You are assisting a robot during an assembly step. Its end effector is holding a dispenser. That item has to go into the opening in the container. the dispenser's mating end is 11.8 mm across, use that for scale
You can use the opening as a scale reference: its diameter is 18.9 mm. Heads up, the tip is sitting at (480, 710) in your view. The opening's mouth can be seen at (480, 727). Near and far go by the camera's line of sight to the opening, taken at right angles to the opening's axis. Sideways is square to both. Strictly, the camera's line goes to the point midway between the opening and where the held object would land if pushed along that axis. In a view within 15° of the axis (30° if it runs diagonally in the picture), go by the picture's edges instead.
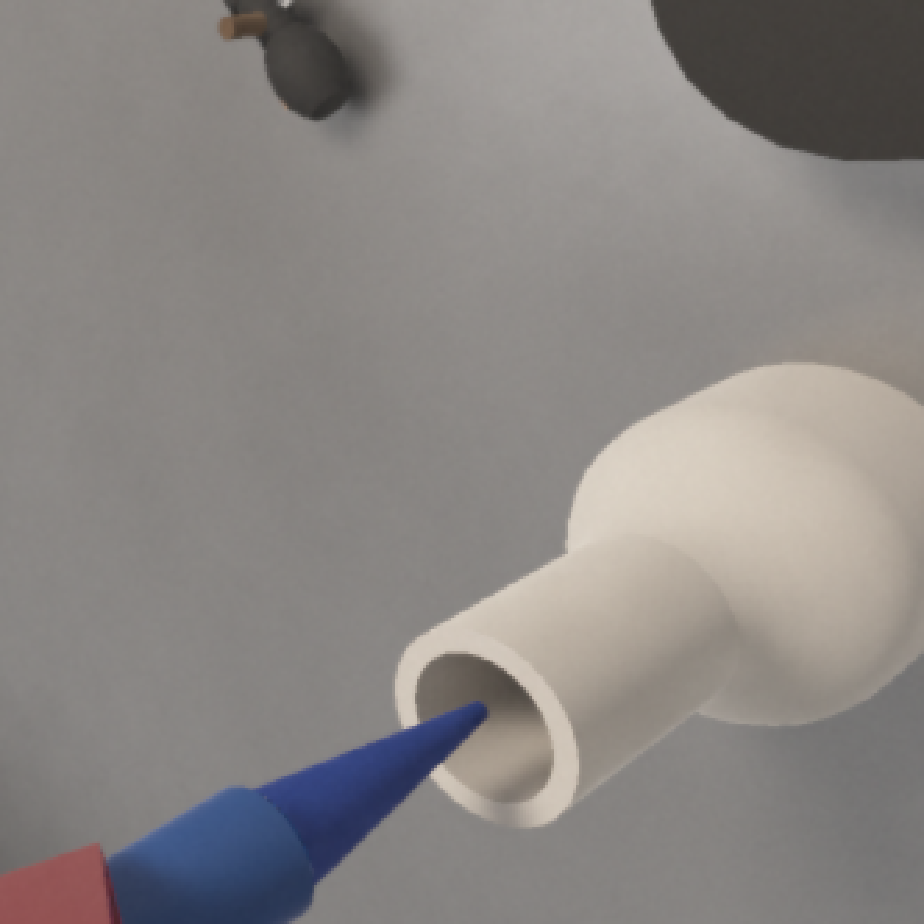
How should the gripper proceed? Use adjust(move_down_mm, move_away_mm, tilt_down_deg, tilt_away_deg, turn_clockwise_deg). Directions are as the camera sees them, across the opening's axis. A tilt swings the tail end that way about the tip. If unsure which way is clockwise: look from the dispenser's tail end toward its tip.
adjust(1.6, 1.7, 0, -2, 0)
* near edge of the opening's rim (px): (530, 695)
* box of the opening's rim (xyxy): [415, 652, 553, 802]
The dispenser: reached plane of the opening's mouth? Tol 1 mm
yes
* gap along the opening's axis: 0.02 cm
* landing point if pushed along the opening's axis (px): (481, 710)
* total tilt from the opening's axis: 2°
